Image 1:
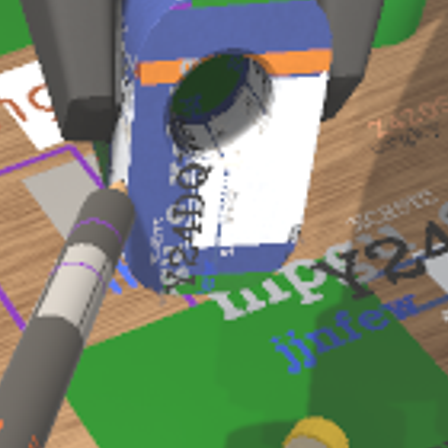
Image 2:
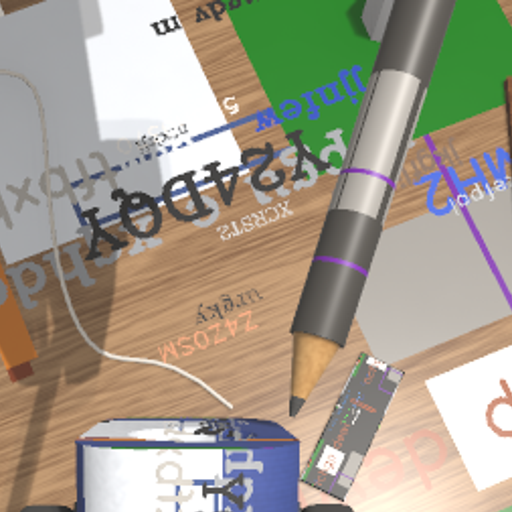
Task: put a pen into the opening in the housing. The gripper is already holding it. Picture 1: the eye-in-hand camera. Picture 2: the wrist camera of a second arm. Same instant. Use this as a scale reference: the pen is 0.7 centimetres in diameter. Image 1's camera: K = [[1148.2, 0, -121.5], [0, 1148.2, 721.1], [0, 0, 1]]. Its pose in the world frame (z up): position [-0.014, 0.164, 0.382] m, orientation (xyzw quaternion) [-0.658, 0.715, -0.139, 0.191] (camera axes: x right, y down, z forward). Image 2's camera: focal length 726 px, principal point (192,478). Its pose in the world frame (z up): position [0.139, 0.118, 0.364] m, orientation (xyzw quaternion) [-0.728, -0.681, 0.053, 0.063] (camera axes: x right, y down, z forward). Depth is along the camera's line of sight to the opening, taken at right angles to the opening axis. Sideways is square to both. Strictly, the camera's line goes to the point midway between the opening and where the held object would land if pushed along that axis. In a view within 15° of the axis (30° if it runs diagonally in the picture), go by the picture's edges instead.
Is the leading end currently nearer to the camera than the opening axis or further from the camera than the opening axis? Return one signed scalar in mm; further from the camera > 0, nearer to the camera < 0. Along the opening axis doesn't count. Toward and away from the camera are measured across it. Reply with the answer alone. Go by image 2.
8.0

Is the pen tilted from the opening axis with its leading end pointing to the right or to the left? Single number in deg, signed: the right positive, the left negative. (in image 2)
-17

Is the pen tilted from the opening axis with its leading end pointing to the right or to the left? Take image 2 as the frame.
left

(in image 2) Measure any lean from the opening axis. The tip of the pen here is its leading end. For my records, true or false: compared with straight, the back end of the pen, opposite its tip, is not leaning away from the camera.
False

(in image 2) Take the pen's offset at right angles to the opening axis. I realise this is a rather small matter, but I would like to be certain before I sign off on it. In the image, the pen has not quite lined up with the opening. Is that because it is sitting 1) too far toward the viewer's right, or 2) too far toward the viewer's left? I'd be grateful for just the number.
1

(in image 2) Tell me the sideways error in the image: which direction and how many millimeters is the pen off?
Right, 11.8 mm

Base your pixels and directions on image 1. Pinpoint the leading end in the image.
(122,181)

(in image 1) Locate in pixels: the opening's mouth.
(222,113)

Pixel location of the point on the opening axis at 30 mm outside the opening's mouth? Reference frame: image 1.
(270,200)

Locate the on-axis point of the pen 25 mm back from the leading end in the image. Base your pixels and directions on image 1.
(82,273)

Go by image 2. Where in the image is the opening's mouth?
(192,434)

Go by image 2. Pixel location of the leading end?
(292,416)

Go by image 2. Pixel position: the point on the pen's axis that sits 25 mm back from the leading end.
(355,219)

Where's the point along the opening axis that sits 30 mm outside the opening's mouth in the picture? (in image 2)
(193,157)

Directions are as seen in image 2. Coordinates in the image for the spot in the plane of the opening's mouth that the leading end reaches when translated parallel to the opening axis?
(291,428)

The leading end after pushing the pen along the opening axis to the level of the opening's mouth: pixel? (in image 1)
(121,177)

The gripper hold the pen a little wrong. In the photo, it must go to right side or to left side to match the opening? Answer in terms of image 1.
Right side

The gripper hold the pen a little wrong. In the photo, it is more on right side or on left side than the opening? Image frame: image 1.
Left side
